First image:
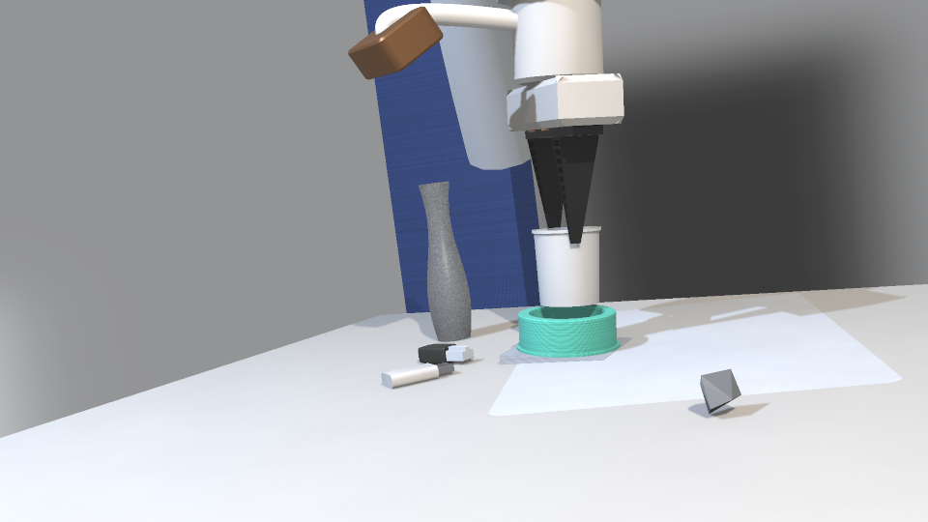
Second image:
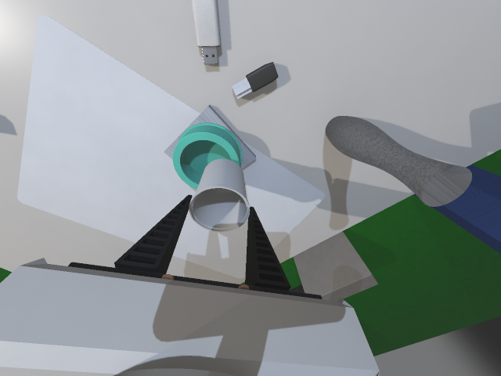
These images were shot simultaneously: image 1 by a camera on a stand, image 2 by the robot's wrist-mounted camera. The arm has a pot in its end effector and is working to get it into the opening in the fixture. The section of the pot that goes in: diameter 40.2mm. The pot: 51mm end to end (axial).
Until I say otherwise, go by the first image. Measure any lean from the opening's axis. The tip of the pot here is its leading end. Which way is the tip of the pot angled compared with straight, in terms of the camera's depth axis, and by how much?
Toward the camera, 3°
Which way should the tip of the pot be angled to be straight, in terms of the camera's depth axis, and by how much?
Away from the camera, 3°
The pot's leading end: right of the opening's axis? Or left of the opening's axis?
right
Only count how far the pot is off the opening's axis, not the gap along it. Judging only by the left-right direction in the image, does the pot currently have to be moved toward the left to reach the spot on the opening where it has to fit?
Yes
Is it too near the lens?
No
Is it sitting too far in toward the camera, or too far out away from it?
Too far out away from it
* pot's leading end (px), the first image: (569,303)
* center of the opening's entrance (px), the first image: (566,311)
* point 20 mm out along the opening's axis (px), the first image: (565,282)
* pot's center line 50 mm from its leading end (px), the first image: (566,230)
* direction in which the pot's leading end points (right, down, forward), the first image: [0.05, 1.00, 0.07]
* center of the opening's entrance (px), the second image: (206,165)
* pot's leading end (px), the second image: (223,176)
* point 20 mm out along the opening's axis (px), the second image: (202,175)
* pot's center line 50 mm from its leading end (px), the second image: (219,210)
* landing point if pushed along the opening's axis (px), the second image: (224,175)
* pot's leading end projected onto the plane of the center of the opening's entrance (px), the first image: (569,306)
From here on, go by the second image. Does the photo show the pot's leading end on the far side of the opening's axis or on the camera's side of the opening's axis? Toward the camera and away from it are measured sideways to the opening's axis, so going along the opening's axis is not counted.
far side
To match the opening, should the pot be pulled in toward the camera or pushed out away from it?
Pulled in
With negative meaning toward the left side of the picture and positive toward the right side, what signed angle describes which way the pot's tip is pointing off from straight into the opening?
-3°
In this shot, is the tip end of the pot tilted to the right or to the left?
It's tilted to the left.
